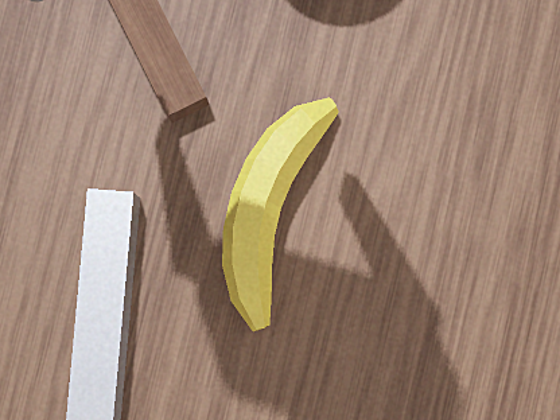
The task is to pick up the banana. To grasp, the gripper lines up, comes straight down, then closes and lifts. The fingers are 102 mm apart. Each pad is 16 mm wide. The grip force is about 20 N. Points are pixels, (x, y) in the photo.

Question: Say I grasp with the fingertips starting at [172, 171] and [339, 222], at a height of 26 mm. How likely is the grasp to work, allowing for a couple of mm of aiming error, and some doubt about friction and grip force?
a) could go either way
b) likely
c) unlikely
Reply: a
